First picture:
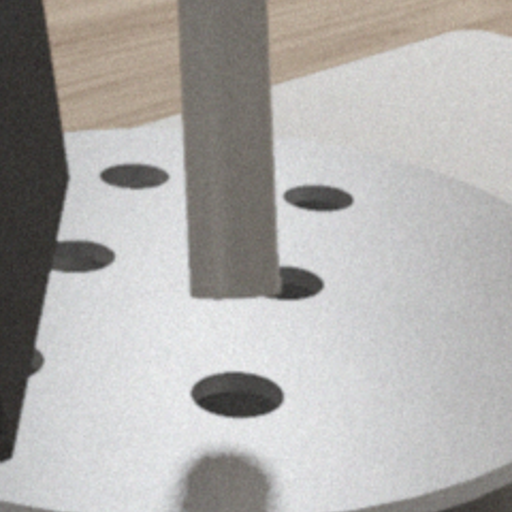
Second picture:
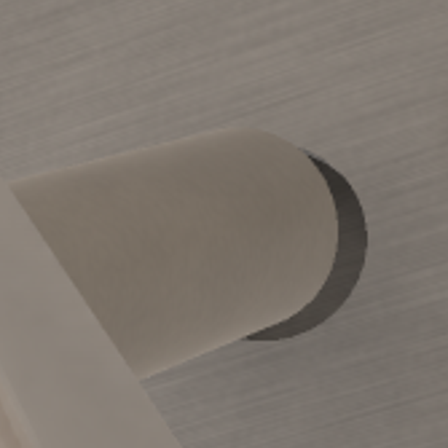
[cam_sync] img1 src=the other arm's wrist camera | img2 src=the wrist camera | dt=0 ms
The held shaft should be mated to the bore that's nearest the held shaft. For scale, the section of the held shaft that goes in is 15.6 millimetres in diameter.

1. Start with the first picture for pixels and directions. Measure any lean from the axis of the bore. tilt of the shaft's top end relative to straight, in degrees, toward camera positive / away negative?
-19°
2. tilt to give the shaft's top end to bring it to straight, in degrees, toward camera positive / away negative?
+19°
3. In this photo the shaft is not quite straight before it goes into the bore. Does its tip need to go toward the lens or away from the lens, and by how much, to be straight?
Away from the lens, 19°
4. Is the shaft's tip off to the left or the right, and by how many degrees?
The right, 6°
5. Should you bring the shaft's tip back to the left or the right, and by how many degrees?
The left, 6°
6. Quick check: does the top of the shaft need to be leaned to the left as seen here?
No.
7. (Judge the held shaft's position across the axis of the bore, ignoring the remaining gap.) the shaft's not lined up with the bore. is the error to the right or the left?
to the left
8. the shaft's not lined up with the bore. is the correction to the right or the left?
to the right
